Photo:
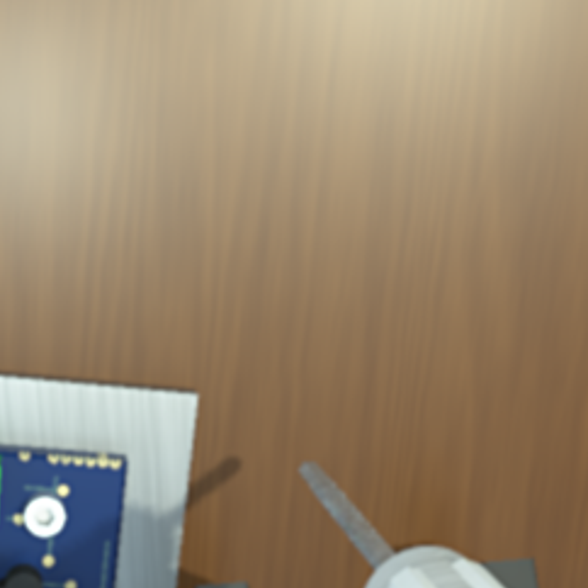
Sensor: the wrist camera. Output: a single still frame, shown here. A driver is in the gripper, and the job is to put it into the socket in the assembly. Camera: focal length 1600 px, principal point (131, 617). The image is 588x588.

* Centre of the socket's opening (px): (44, 517)
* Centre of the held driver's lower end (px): (308, 469)
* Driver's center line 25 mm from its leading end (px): (340, 508)
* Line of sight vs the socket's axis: 14 degrees
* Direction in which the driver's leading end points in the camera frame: [-0.07, -0.30, 0.95]
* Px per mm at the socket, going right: 6.3
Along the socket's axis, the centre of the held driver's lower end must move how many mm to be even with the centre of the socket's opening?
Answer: Can't tell exactly when looking along the axis: roughly 0 to 17 mm. A side view would settle it.
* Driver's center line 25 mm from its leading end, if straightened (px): (340, 508)
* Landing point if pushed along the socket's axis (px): (295, 453)
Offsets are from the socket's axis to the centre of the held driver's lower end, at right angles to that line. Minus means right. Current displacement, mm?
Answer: -40.3 mm
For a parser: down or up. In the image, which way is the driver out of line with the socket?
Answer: up
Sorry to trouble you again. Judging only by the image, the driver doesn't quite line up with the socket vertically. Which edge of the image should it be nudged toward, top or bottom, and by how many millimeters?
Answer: Bottom, 9.7 mm
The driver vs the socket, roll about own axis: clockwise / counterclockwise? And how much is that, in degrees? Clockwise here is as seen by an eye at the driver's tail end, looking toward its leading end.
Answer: Hard to tell from this view: probably between 8 degrees clockwise and 22 degrees counterclockwise. A closer look or another angle would help.
